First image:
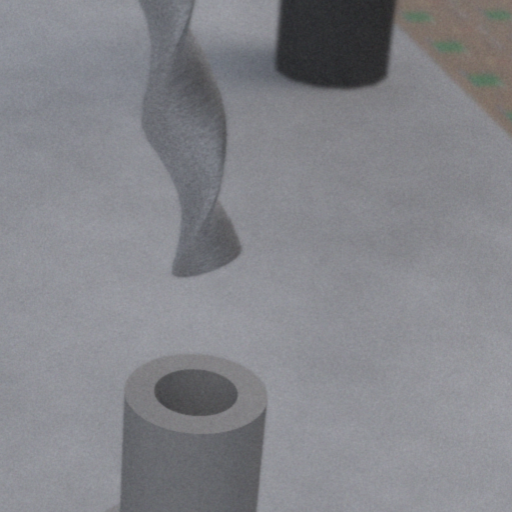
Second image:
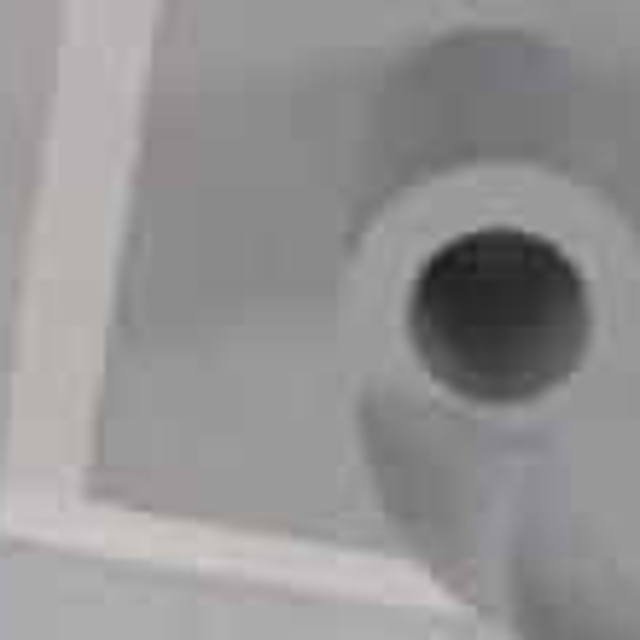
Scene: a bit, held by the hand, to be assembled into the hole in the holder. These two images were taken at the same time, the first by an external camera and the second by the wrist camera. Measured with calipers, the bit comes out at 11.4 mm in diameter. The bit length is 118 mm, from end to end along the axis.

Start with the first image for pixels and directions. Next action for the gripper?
Swing the bit's tail end 10° right and 14° farther from the camera, pivoting on its leading end. Shift the bit 5.0 mm closer to the camera. Then guide it straight in.
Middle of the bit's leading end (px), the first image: (207, 260)
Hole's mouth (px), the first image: (196, 392)
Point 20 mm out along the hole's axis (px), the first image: (203, 275)
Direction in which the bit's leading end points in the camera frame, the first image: [0.14, 0.73, 0.66]
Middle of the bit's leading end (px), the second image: (434, 439)
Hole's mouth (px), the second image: (499, 317)
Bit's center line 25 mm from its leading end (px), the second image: (571, 585)
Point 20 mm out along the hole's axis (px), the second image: (506, 404)
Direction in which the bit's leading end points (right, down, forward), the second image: [-0.40, -0.13, 0.91]
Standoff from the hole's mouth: 19.8 mm
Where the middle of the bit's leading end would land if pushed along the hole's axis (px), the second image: (434, 350)
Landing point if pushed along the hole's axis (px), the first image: (199, 374)
